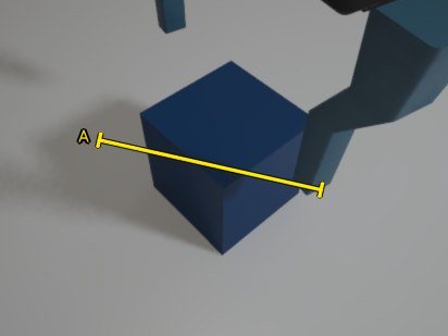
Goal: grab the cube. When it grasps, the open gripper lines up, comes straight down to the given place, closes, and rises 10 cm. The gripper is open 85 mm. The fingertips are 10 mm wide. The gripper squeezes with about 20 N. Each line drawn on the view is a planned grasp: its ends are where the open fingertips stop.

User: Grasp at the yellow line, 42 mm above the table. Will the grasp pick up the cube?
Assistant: No
